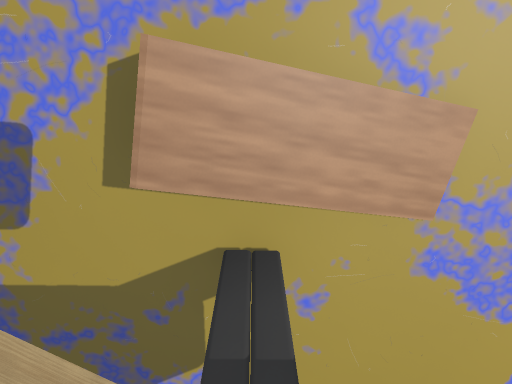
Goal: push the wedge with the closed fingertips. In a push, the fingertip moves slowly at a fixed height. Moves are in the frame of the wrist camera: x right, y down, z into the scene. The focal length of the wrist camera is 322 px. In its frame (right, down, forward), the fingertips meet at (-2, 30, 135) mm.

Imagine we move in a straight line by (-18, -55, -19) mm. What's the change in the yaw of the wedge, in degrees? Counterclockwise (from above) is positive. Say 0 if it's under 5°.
-24

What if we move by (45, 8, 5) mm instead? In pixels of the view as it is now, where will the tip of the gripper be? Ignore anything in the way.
(356, 279)
